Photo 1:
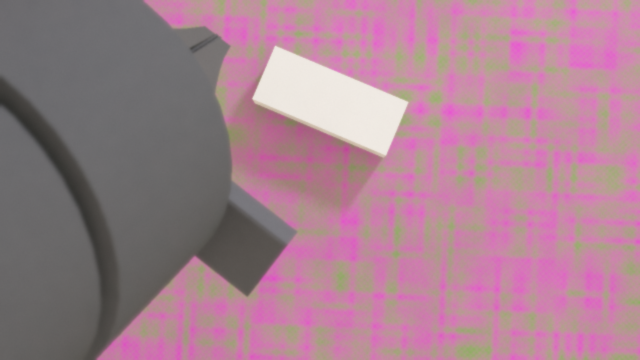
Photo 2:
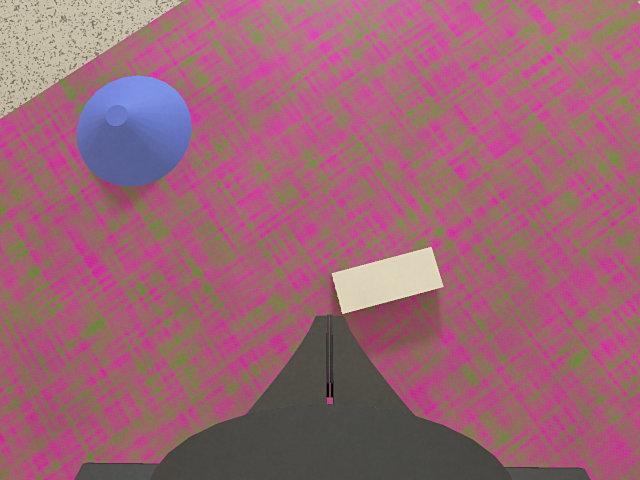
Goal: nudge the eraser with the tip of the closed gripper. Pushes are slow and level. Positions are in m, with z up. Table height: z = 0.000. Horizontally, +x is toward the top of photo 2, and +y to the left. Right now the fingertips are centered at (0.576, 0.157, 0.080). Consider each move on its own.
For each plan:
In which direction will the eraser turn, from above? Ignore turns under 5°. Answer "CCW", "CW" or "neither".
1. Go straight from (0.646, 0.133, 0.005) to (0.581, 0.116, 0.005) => CW
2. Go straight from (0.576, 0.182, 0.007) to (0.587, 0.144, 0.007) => neither
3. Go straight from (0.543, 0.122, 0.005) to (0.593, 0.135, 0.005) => CW
